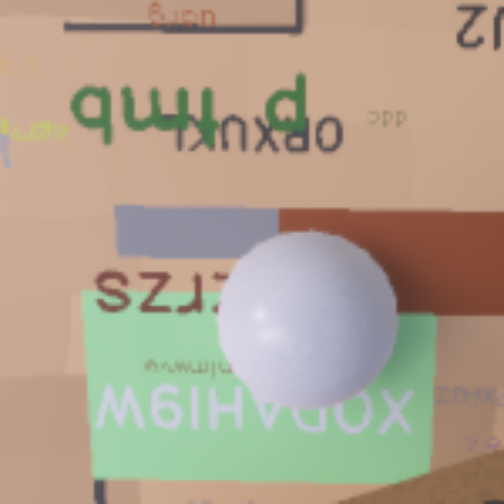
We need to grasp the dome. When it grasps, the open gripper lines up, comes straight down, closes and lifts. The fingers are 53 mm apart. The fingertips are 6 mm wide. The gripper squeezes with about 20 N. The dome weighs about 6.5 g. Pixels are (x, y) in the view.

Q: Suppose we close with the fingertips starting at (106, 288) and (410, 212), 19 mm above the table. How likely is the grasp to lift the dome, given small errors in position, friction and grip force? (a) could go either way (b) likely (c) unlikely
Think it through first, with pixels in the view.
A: Way in: clear.
Between the pads: nothing. They close 13 mm short of it.
Answer: c
